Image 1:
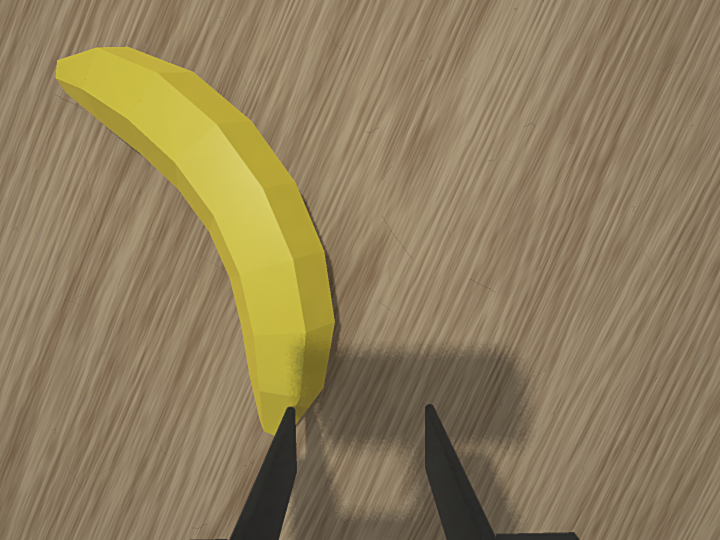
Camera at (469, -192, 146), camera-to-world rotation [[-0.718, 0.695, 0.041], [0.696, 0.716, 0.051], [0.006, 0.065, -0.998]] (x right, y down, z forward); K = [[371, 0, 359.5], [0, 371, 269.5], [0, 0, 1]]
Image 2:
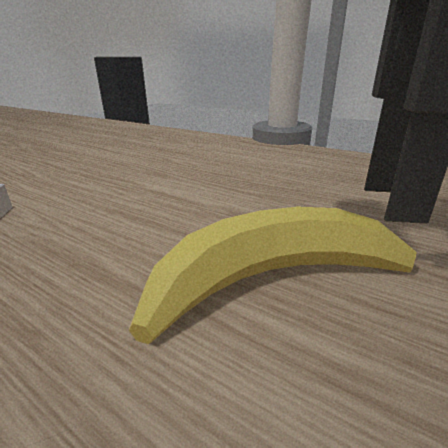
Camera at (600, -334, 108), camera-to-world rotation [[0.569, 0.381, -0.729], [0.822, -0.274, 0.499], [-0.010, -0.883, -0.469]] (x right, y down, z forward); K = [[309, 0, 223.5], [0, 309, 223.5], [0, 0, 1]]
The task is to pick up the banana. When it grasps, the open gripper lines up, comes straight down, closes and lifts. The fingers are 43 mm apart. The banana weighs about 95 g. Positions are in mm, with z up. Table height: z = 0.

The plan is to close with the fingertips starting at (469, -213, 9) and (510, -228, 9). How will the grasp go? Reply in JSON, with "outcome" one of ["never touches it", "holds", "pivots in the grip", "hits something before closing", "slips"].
{"outcome": "holds"}
